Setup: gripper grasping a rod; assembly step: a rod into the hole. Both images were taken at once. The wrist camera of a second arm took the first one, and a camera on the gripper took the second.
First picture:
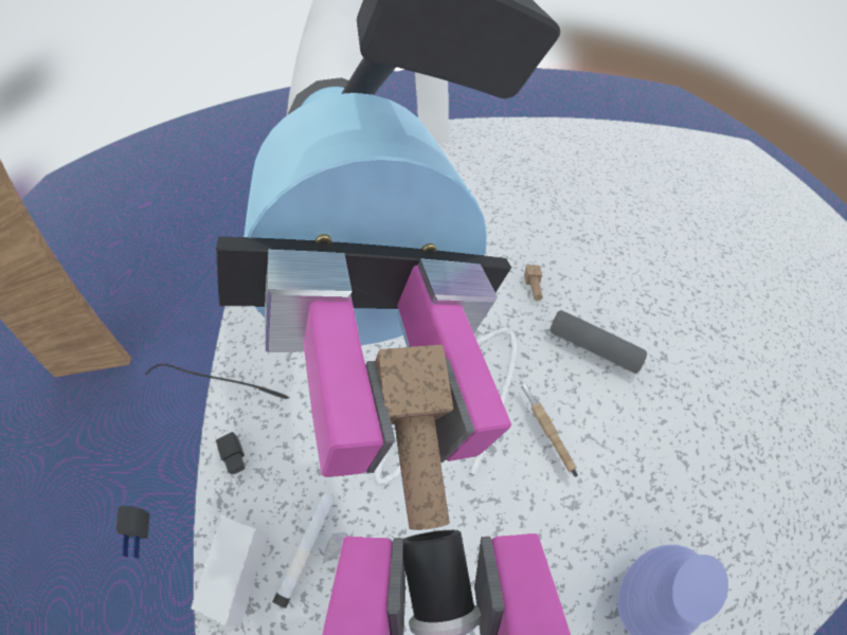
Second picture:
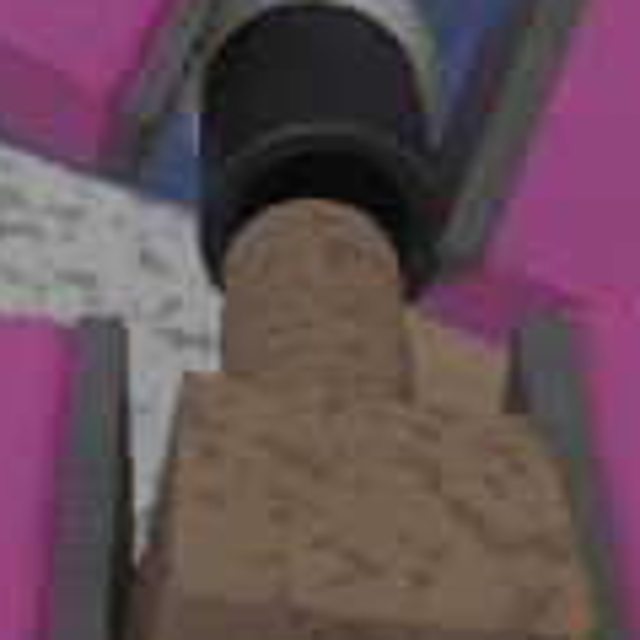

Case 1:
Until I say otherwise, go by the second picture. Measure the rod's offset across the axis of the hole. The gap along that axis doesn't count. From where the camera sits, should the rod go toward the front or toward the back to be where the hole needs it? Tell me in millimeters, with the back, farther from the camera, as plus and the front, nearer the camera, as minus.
-1.3 mm

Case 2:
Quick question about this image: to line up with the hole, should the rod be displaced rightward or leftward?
It should be displaced rightward.

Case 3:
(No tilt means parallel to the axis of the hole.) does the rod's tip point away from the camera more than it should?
yes

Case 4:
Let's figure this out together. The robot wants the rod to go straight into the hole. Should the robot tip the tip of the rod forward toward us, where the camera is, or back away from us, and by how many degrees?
Forward toward us, 2 degrees.
